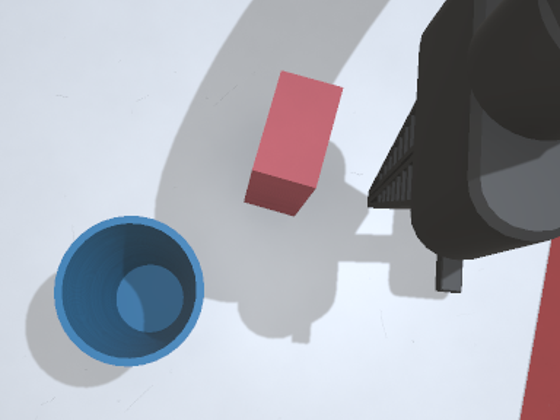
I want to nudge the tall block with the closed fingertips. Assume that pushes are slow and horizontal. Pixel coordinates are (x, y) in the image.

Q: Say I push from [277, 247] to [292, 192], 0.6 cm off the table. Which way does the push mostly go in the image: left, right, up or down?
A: up

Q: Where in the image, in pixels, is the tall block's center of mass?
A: [288, 150]

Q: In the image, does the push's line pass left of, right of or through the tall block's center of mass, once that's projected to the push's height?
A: Right of it

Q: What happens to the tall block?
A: It slides, and turns counterclockwise by about 20° (seen from above).
